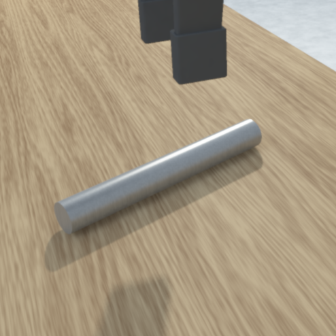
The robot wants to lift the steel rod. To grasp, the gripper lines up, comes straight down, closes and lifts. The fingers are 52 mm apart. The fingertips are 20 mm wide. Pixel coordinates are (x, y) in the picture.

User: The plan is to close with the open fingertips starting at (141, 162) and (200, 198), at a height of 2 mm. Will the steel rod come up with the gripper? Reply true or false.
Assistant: true
